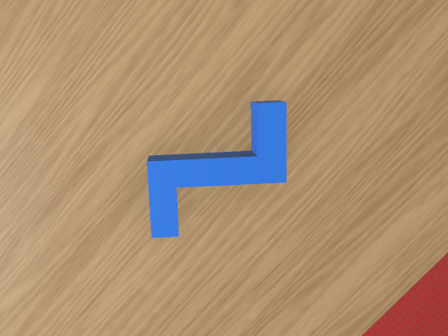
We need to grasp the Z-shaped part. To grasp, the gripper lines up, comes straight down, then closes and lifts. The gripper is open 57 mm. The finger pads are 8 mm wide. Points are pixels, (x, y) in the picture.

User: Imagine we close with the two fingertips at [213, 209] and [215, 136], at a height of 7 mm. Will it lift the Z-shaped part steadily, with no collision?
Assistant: Yes
